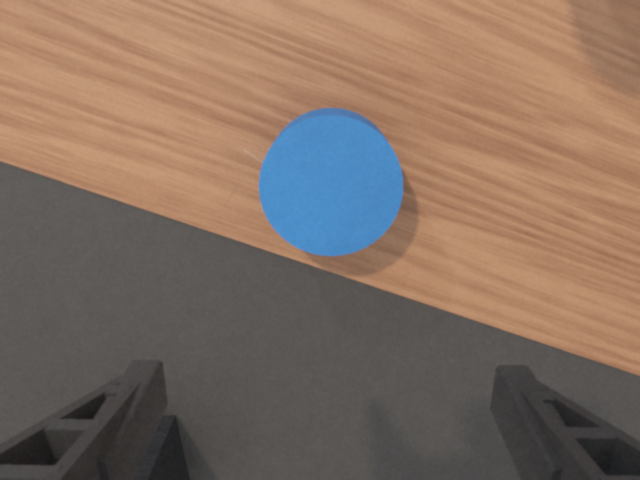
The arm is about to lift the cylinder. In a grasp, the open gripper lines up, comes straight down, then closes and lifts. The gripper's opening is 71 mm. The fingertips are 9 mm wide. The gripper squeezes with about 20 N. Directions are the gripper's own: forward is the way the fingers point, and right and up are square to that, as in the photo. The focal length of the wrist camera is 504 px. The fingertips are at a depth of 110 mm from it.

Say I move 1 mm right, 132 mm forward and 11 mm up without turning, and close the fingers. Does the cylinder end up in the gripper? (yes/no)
yes

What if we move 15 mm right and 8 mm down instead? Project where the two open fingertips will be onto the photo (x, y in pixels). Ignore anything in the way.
[237, 413] and [556, 418]

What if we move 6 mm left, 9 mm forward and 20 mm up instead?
[142, 280] and [462, 283]
